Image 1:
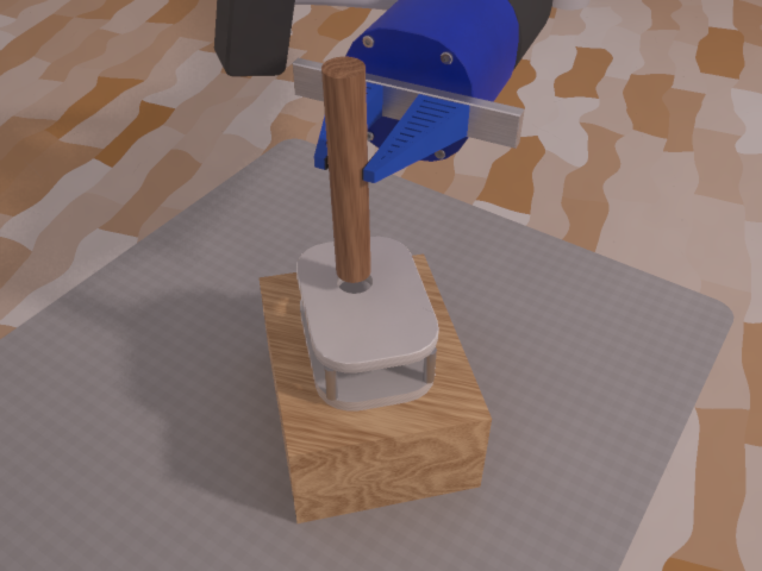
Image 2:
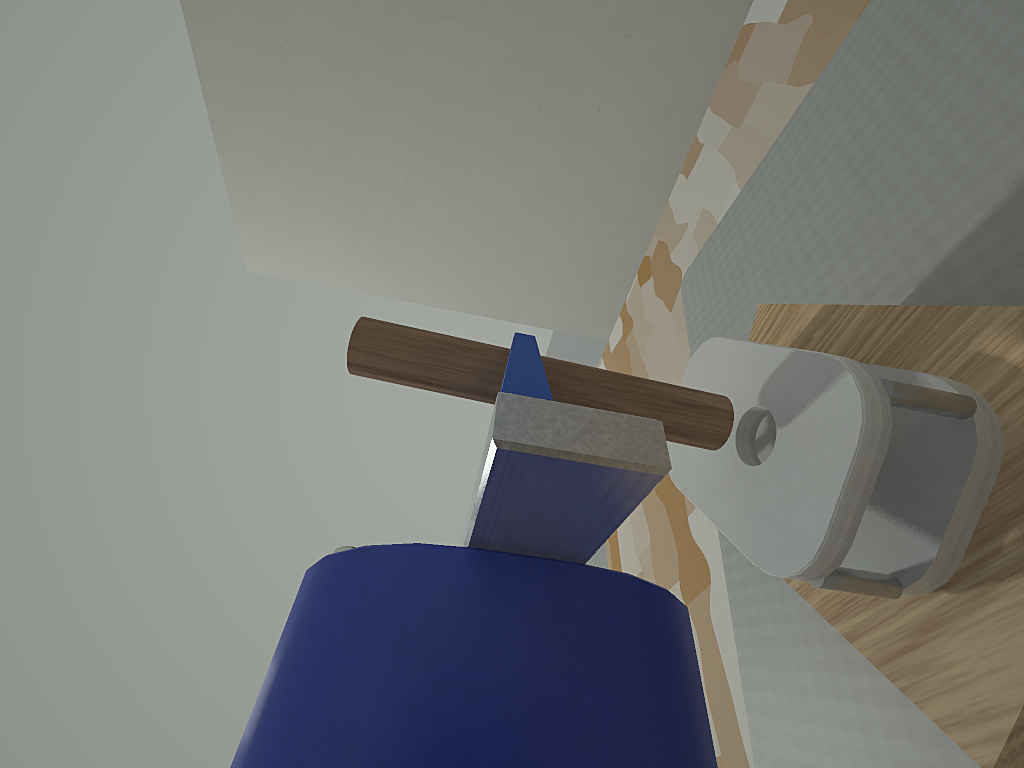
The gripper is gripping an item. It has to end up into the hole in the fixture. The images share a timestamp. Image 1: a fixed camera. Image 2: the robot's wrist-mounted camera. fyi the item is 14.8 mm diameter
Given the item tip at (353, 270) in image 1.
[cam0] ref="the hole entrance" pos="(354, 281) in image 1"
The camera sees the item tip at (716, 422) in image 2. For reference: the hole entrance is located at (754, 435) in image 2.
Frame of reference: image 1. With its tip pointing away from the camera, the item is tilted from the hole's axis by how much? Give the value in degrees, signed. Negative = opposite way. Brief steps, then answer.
If it were straight, the item would be seen about 48° from end-on
It's seen about 46° from end-on
Its tail end leans 48 - 46 = 2° nearer to the camera, so its tip points further from the camera
=> +2
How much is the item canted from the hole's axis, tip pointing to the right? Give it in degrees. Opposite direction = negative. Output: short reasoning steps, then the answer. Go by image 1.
Tip at (353, 270)
50 mm back along its center line: (348, 174)
If it were straight, that would be at (351, 171)
The difference has a component of 2.6 px to the left
At about 2.66 px/mm, that's 2.6 / 2.66 = 1.0 mm
Its tail end leans asin(1.0 / 50) = 1° that way, so its tip points to the right
=> +1
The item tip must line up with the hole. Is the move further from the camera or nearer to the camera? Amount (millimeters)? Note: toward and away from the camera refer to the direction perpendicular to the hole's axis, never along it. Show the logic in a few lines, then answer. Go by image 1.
Image 1: tip at (353, 270), hole at (354, 281)
Image 2: tip at (716, 422), hole at (754, 435)
Let g be the gap along the axis, d the offset away from image 1's camera, and s the offset to the right in image 1
s ≈ -0.4 mm
In image 1 it looks 4.5 mm out along the axis: 0.74 g + 0.68 d = 4.5
In image 2 it looks 9.0 mm out along the axis: 0.82 g - 0.53 d + 0.21 s = 9.0
Solving: g = 9.0 mm, d = -3.2 mm
=> further, 3.2 mm
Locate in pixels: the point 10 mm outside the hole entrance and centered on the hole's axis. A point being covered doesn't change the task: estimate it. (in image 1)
(354, 263)
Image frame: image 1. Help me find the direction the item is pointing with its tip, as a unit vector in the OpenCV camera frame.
[0.01, 0.71, 0.70]
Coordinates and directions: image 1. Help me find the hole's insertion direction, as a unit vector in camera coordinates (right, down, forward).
[-0.01, 0.73, 0.68]
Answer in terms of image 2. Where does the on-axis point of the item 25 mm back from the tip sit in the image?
(625, 403)
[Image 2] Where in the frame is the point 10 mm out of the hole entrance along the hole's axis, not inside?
(718, 429)
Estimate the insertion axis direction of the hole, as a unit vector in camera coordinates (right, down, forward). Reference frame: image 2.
[0.98, 0.18, 0.09]
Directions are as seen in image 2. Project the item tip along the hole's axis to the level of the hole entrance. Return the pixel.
(748, 428)
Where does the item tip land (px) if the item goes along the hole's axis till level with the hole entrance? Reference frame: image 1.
(353, 286)
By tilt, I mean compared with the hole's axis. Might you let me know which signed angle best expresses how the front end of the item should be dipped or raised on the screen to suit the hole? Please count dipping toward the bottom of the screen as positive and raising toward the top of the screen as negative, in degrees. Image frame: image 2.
-2°
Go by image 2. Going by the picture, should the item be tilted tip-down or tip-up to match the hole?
tip-up
